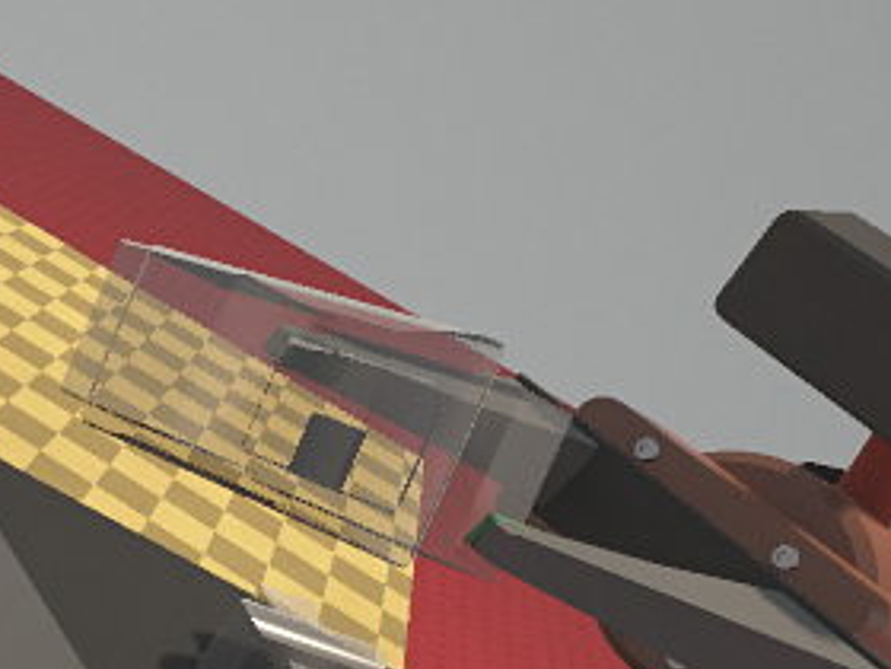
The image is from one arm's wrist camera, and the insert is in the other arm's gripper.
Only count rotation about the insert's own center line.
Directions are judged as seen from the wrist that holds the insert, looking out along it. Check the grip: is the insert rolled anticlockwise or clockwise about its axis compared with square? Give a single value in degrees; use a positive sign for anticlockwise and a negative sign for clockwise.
-20
